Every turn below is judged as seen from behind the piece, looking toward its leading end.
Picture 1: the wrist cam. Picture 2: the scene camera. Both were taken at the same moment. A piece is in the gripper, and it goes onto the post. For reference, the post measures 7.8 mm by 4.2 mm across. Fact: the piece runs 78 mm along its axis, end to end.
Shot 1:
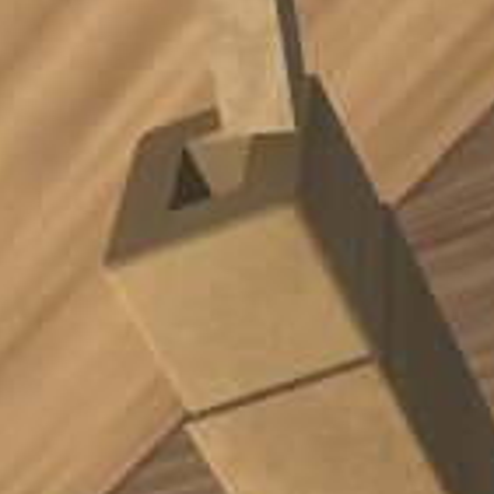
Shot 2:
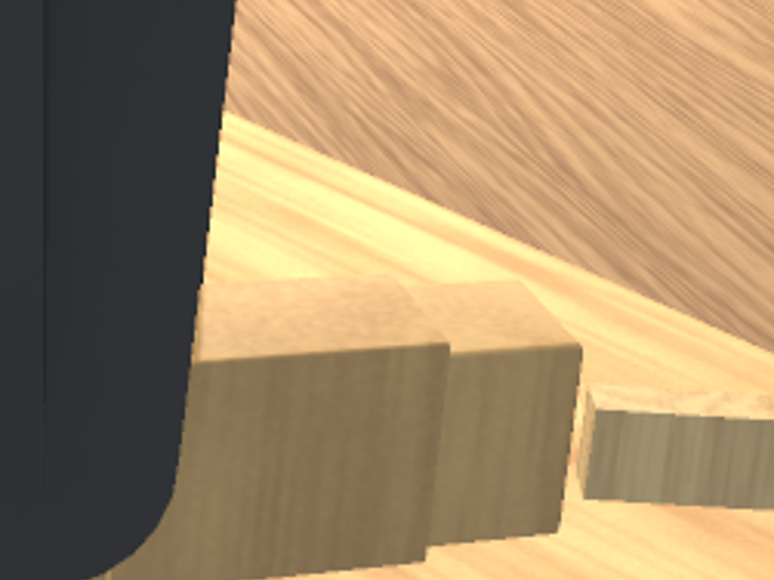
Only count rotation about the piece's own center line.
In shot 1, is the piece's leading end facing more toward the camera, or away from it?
toward
